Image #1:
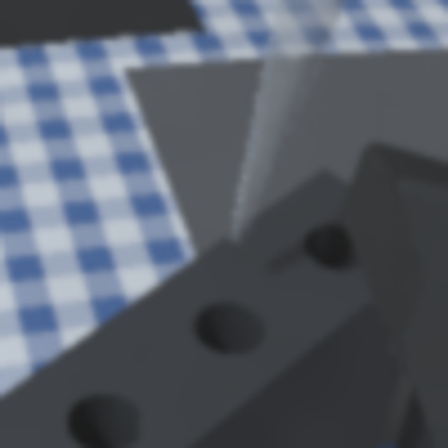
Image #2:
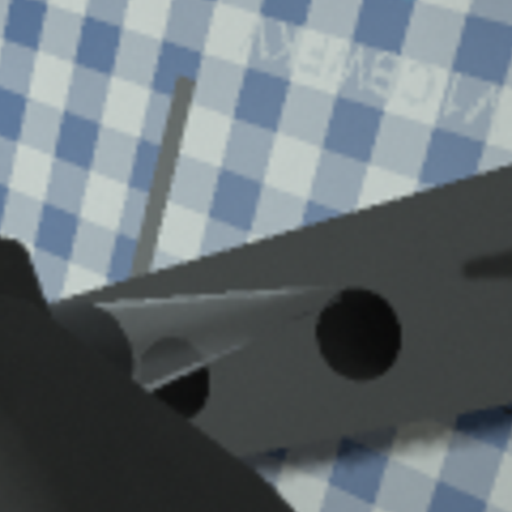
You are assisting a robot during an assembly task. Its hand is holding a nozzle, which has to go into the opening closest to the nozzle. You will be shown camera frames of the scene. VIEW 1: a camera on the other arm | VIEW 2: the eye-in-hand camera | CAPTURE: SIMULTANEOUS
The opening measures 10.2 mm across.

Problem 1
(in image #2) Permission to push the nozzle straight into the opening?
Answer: No. Tilt the nozzle's back end 8.9° away from the viewer, pivoting on its tip. Shift the nozzle 4.8 mm toward the bottom of the picture and 5.1 mm away from the viewer. Then guide it straight in.
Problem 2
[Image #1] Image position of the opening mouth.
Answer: (229, 328)
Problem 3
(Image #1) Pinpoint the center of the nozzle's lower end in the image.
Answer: (237, 239)
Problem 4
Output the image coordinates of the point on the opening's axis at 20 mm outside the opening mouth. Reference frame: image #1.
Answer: (246, 223)
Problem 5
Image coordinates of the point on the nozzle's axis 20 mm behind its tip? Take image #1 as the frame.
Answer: (273, 121)
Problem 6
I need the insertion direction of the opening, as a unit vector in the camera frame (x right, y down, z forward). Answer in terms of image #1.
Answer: [-0.03, 0.59, 0.81]
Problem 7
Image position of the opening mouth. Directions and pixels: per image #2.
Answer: (358, 334)
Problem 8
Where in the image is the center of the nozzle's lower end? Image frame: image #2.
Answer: (331, 294)
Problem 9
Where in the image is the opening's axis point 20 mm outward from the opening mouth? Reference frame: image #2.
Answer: (243, 360)
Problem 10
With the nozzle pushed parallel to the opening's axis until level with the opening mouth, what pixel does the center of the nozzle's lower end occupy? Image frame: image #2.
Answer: (390, 282)
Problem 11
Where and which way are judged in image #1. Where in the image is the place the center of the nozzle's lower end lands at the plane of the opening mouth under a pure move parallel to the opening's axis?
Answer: (229, 293)
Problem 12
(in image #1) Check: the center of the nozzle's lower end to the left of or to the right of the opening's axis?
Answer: left
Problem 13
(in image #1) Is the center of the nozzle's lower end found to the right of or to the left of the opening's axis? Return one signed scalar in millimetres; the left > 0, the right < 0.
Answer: +0.8
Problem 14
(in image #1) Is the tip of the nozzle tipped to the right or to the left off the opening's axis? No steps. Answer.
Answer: left
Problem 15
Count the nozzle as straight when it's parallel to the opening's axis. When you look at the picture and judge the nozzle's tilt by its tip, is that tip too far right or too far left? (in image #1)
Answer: The tip is too far left.
